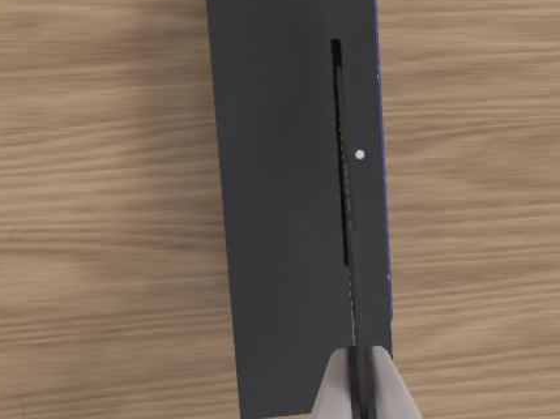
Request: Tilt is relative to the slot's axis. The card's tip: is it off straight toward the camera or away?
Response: Away, by 4.2°.
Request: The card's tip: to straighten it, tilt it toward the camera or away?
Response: Toward, by 4.2°.
